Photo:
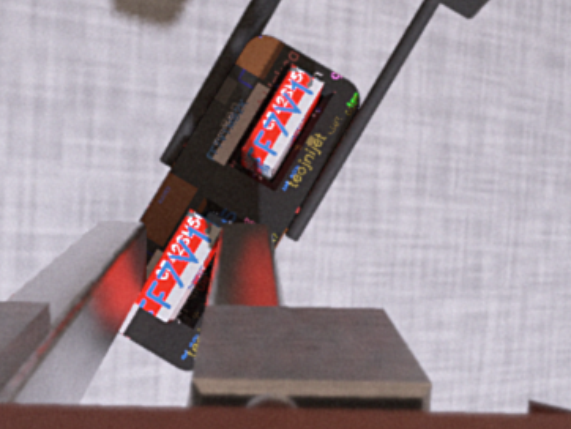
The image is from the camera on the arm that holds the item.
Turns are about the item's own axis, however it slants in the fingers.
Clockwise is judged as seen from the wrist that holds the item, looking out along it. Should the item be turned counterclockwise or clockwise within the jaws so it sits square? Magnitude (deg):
30° counterclockwise
